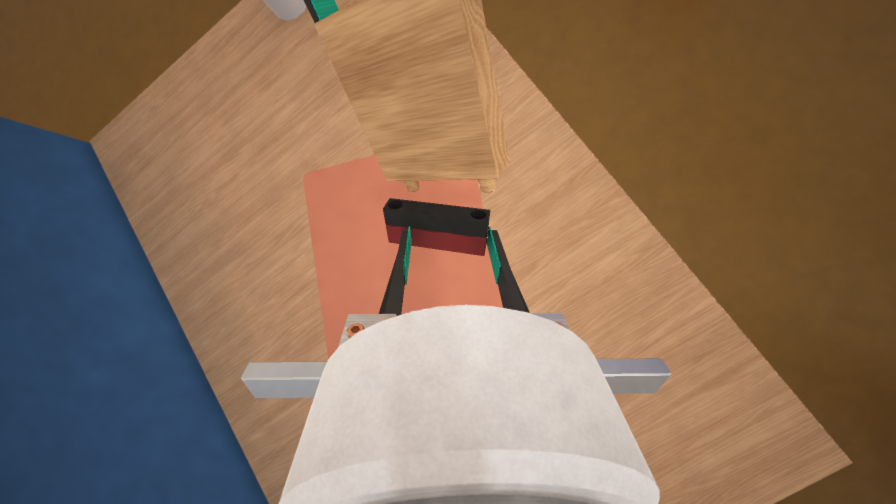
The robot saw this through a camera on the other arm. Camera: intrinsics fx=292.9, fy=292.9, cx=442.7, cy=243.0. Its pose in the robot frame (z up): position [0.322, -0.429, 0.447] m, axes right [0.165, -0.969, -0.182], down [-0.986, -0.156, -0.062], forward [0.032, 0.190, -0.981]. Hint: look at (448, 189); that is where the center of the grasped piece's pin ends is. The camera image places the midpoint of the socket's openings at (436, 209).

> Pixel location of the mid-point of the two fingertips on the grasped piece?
(398, 24)
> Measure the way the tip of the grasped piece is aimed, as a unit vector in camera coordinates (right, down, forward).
[0.30, 0.76, 0.58]
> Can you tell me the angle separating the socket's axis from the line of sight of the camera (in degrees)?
55
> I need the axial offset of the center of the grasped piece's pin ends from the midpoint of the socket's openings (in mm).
11.5
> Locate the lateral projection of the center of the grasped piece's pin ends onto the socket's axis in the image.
(435, 190)
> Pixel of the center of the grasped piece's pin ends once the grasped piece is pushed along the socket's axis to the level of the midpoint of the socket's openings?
(448, 208)
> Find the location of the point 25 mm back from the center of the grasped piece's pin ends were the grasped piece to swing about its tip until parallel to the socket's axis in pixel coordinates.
(448, 140)
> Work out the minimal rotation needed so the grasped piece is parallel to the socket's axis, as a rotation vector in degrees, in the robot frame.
[12, 0, -12]
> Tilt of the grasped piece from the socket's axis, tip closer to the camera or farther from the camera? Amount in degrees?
4° closer
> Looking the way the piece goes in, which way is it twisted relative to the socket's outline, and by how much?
Clockwise, 17°
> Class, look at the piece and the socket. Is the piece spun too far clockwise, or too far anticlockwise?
clockwise
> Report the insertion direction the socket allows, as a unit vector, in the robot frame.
[-0.71, 0.00, -0.70]
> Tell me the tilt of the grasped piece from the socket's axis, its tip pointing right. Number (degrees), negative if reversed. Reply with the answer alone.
17
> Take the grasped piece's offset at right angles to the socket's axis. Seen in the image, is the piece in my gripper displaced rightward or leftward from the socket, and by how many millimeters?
Rightward, 6.4 mm
